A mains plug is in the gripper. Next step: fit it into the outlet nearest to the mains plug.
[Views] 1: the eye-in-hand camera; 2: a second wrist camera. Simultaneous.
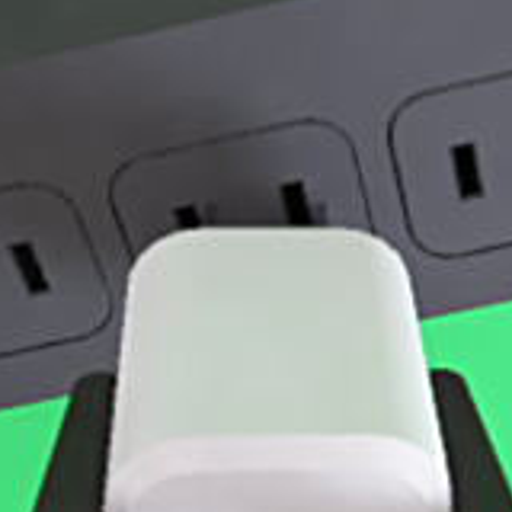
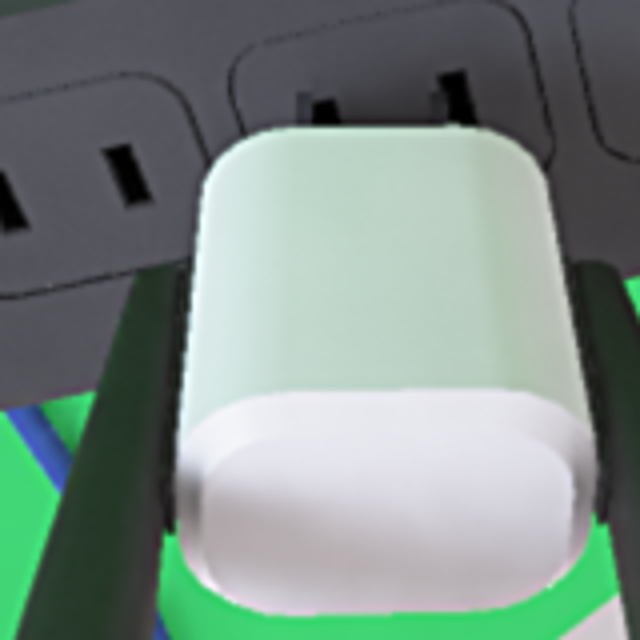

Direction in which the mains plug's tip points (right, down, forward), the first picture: [-0.06, -0.54, 0.84]
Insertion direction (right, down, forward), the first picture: [-0.06, -0.54, 0.84]
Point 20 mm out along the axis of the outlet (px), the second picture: [402, 249]

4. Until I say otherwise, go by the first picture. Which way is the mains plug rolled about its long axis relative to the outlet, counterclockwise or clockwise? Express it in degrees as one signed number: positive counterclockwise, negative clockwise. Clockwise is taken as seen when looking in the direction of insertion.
-14.6
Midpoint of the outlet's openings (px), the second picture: [394, 118]

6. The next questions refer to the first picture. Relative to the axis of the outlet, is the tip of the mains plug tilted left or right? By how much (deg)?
0.0°
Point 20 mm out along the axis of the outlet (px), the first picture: [247, 324]
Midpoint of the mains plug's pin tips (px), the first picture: [264, 224]
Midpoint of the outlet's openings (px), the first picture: [245, 221]
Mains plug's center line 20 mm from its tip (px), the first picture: [269, 327]
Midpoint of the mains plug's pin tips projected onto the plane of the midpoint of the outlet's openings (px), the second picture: [370, 116]
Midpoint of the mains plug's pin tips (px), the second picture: [370, 117]
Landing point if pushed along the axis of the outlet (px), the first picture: [264, 223]

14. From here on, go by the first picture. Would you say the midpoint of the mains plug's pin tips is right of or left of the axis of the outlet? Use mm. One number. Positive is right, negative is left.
2.3

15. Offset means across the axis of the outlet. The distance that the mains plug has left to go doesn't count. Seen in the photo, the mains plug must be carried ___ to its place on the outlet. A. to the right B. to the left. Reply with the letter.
B
